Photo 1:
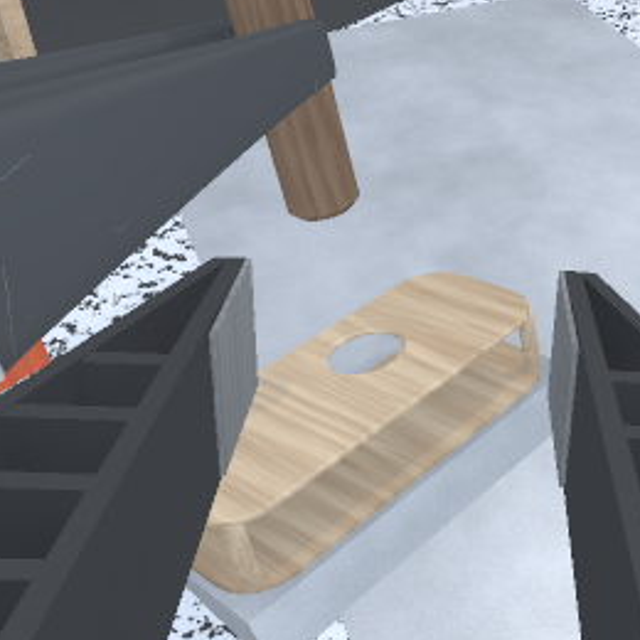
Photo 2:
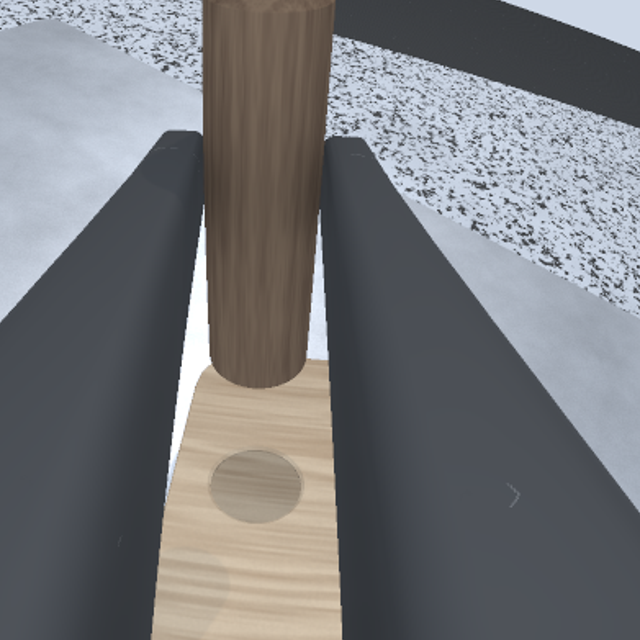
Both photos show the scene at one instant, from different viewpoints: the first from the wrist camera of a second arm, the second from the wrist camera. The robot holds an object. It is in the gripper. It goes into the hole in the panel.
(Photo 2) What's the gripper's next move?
It's lined up and straight, so guide it straight in.
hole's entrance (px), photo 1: [364, 350]
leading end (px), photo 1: [325, 208]
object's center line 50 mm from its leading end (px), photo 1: [272, 15]
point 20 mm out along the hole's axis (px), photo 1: [347, 288]
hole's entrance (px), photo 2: [255, 483]
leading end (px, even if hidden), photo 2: [258, 359]
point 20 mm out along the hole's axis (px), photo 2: [256, 434]
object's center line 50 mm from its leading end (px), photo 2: [264, 131]
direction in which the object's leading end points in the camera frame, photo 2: [-0.05, 0.86, 0.51]
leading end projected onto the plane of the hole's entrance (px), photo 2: [255, 483]
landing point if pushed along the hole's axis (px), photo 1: [364, 350]
